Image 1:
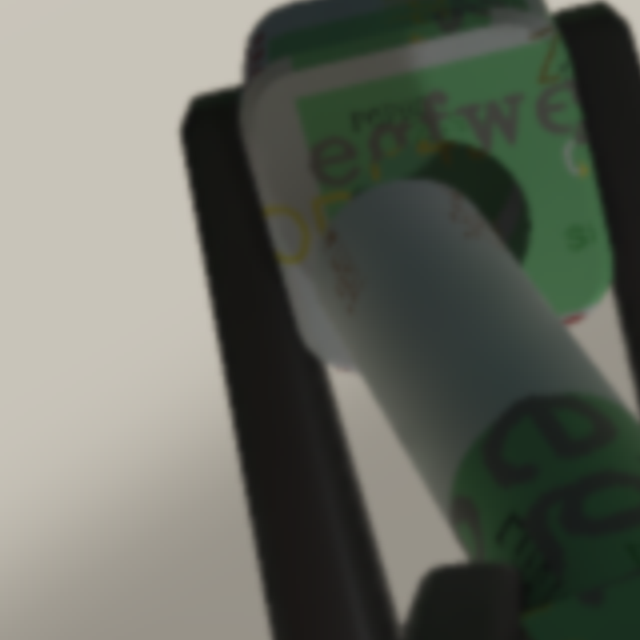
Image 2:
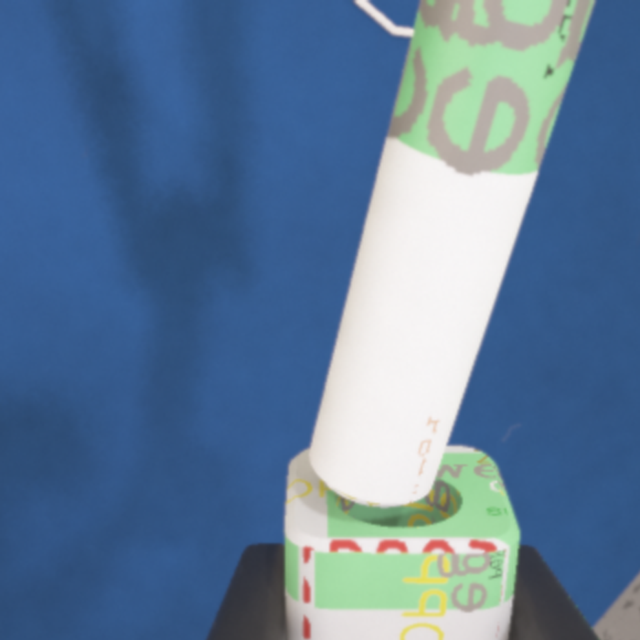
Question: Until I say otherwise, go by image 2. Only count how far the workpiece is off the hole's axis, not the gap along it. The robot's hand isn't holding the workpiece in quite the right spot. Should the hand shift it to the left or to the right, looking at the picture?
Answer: It should shift it to the right.
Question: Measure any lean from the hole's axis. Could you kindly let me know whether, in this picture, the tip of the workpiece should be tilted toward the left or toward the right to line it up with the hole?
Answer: The tip should be tilted toward the right.
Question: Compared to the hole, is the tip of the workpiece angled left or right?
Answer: Left.
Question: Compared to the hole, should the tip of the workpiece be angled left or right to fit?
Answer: Right.
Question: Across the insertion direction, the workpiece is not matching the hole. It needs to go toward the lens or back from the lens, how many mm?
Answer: Back from the lens, 0.8 mm.
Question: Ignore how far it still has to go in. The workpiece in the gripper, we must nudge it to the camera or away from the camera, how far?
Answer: Away from the camera, 0.8 mm.
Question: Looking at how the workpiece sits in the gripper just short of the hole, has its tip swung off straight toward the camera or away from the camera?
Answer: Its tip has swung 7° away from the camera.
